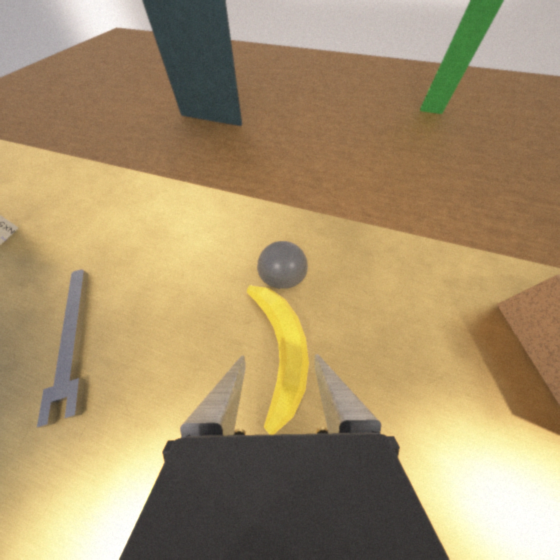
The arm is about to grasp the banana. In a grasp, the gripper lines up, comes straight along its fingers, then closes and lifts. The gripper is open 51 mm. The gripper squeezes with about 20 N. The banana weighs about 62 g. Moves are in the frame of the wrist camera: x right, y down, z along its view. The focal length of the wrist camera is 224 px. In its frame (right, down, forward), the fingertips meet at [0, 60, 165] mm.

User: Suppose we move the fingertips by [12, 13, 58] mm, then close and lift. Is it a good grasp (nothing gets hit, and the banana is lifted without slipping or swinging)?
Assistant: Yes.

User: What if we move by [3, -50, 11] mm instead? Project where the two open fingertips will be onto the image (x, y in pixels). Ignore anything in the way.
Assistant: [250, 293] and [315, 292]

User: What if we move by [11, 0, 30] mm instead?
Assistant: [263, 349] and [321, 348]

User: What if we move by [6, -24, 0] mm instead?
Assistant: [252, 328] and [322, 327]

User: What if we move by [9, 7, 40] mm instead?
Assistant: [261, 353] and [317, 353]

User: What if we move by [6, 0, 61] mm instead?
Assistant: [260, 339] and [310, 338]

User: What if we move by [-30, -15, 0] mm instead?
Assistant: [204, 341] and [273, 340]

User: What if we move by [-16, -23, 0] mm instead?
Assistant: [223, 330] and [292, 329]

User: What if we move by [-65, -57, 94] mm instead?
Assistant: [202, 282] and [246, 282]
